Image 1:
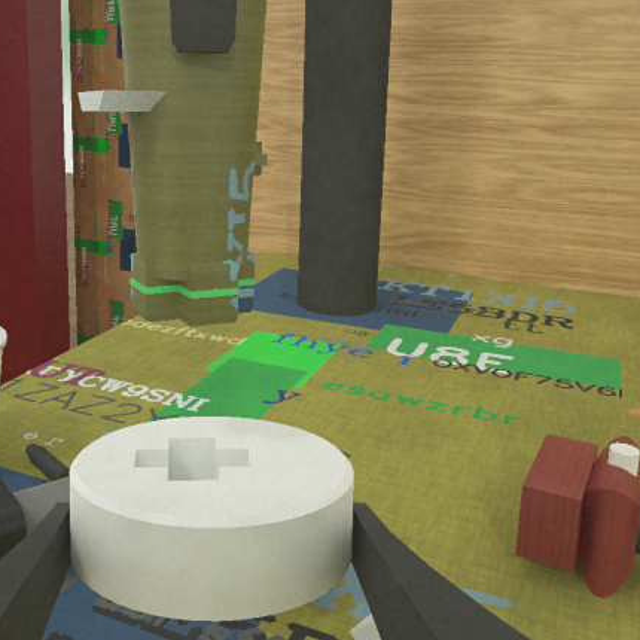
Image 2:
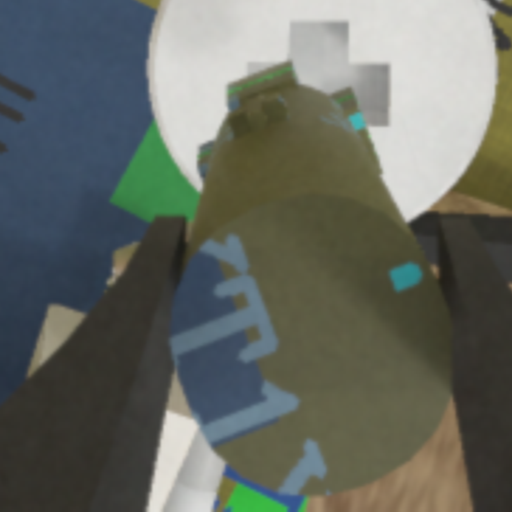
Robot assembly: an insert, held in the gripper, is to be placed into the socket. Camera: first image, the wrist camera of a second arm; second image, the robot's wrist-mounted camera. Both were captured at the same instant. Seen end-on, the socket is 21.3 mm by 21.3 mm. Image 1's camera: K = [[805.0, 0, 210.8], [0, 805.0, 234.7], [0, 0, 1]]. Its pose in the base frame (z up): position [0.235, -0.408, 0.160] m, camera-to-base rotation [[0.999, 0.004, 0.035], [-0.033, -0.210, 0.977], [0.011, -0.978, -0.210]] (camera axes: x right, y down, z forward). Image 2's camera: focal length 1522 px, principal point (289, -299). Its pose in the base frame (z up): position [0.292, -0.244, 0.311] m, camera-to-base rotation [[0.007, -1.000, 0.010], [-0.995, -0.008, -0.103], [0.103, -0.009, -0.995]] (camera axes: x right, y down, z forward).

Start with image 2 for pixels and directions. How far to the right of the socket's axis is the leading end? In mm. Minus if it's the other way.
-4.0

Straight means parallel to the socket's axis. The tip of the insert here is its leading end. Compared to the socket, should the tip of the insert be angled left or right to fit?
Right.

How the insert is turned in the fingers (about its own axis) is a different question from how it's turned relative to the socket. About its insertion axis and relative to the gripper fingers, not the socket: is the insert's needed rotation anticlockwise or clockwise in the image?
clockwise

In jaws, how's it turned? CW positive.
-21°

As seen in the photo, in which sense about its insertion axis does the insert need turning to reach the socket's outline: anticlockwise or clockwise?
clockwise

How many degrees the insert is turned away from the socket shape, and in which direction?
21° counterclockwise
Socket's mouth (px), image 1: (192, 457)
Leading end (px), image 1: (192, 311)
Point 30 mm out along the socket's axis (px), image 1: (193, 296)
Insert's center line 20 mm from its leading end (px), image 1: (192, 205)
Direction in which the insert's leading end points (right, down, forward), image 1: [-0.01, 0.99, 0.15]
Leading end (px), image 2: (287, 145)
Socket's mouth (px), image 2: (317, 94)
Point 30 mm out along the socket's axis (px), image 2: (318, 153)
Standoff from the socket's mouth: 26.5 mm
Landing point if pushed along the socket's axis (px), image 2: (290, 94)
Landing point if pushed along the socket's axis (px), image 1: (192, 449)
